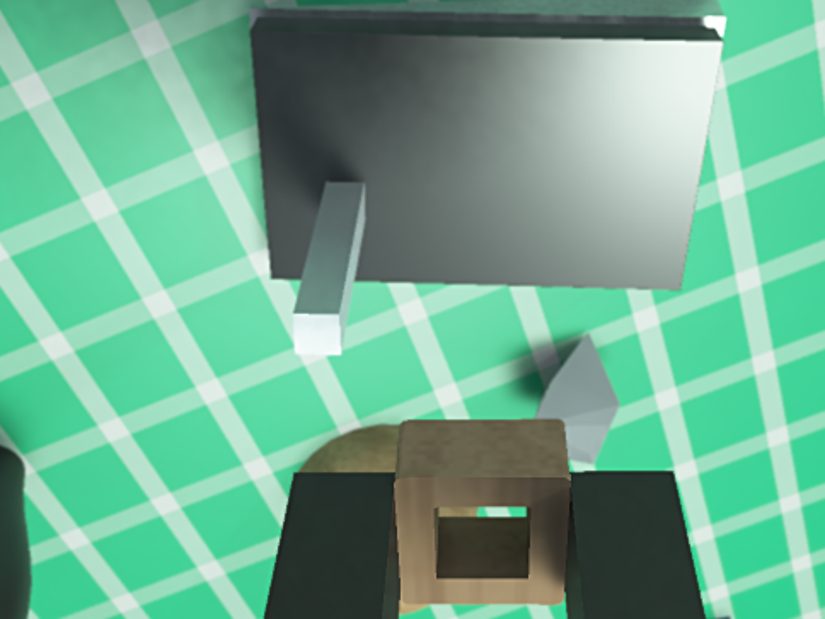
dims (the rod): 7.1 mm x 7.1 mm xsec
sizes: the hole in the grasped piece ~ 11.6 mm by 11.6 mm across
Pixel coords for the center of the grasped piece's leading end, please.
[482, 482]
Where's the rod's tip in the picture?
[317, 334]
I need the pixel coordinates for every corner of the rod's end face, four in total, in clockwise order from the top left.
[292, 313], [339, 315], [340, 354], [295, 353]
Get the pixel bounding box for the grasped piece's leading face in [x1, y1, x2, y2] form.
[399, 417, 565, 542]
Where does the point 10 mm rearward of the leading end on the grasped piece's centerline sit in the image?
[482, 532]
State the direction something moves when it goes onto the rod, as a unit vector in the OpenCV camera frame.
[0.04, -0.63, 0.78]
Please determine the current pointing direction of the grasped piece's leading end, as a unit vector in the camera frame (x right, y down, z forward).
[0.04, -0.63, 0.78]
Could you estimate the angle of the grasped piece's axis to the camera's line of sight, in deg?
38 deg
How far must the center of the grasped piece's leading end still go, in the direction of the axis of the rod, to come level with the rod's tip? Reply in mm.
35 mm
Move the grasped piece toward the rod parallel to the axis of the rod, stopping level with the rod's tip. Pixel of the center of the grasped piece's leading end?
[481, 343]
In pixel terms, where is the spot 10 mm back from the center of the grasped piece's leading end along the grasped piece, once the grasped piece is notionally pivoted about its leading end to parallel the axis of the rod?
[482, 532]
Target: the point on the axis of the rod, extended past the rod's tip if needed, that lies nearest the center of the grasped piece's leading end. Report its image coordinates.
[287, 472]
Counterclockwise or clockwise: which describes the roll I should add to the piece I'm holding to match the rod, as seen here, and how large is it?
Clockwise, 3°.
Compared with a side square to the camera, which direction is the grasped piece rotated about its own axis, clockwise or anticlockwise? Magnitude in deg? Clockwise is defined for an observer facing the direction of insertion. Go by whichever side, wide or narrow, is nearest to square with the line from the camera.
0 deg
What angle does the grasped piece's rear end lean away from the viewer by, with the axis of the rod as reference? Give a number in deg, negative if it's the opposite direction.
0
